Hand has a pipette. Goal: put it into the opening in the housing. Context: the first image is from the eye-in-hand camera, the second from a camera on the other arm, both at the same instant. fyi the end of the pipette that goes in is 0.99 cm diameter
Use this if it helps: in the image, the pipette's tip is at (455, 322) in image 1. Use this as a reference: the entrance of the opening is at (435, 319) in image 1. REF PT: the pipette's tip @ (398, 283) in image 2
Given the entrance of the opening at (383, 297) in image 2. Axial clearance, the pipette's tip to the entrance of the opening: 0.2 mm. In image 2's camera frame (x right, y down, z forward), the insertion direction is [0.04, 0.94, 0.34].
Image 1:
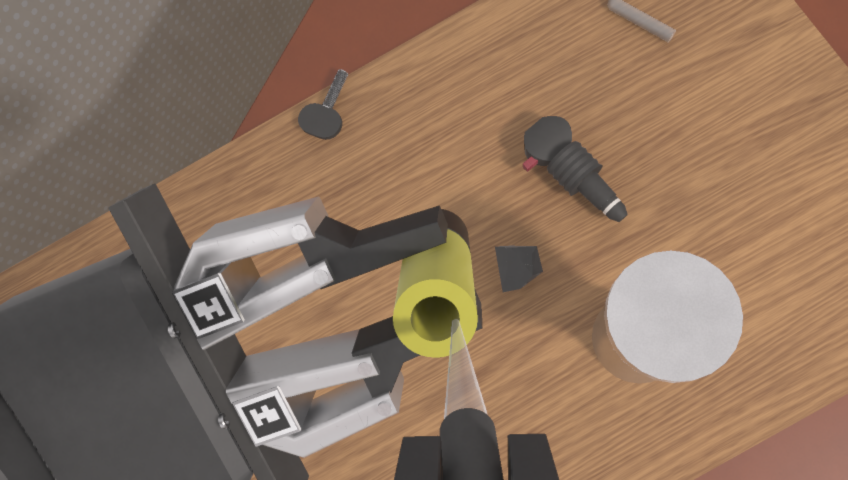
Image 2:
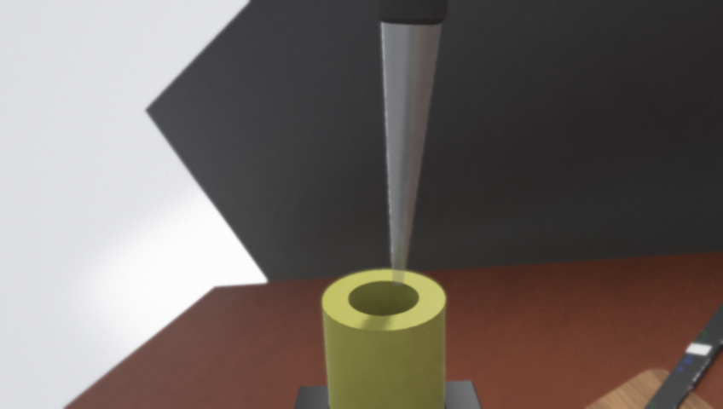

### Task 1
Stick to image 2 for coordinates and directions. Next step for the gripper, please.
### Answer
Swing the pipette's tail end 4° left, pivoting on its tip. Move the pipette 2.8 mm left and 4.8 mm towards the camera. Then guide it straight in.
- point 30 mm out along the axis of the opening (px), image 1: (433, 371)
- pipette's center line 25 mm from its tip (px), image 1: (460, 370)
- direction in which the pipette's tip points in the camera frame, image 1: [-0.01, -0.34, 0.94]
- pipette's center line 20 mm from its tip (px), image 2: (403, 184)
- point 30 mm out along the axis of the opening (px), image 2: (378, 139)
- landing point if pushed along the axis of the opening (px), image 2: (398, 284)
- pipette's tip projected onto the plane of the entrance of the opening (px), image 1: (455, 322)
